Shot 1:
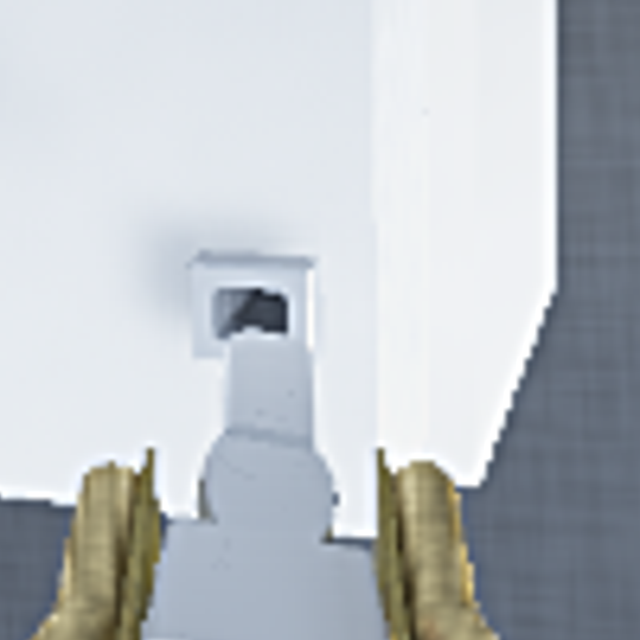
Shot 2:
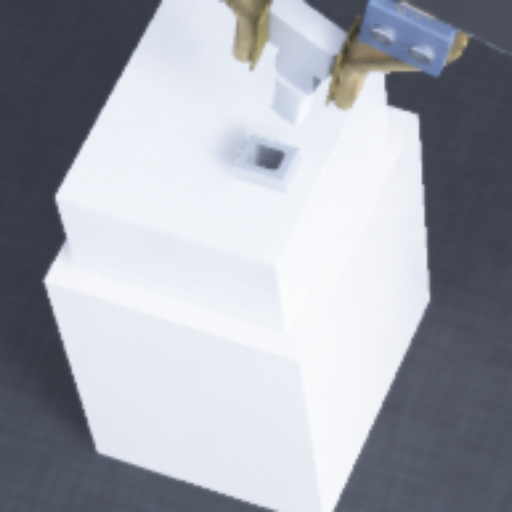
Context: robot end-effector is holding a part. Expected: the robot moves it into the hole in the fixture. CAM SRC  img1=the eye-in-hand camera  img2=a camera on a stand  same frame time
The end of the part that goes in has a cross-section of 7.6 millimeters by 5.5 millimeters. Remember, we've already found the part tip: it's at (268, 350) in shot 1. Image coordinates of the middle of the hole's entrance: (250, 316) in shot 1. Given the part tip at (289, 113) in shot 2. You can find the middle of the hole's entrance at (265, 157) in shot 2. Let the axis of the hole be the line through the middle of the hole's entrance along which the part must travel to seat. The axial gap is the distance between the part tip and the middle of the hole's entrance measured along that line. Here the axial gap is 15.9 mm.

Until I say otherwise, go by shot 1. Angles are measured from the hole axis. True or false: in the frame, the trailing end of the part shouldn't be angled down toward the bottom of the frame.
True
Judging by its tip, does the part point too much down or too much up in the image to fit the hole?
up
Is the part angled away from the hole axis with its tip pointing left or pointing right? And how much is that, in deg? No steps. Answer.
Left, 15°
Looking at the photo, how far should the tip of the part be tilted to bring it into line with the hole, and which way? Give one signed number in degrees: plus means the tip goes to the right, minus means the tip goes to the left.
15°
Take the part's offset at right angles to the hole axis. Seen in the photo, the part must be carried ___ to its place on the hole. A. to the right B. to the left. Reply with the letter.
B
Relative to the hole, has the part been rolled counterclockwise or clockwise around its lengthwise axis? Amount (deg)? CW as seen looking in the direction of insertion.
Clockwise, 13°
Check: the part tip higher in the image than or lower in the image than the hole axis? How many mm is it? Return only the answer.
Higher, 2.6 mm
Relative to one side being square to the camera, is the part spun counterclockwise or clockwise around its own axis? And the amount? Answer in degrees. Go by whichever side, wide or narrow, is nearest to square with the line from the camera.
Clockwise, 10°
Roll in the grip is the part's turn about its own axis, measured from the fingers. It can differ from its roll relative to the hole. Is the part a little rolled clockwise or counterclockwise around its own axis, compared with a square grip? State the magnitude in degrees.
Clockwise, 12°
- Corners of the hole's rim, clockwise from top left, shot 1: (211, 285), (288, 291), (289, 347), (213, 341)
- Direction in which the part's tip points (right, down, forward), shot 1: [0.07, -0.34, 0.94]
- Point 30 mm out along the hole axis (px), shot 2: (252, 72)
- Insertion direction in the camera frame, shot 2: [-0.01, 0.41, 0.91]
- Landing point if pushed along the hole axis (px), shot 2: (295, 157)
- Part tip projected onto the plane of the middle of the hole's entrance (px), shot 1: (310, 298)
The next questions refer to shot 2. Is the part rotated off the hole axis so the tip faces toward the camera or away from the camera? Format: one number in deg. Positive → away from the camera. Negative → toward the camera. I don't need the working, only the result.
16
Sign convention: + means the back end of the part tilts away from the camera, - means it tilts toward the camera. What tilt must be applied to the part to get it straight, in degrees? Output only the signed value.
+16
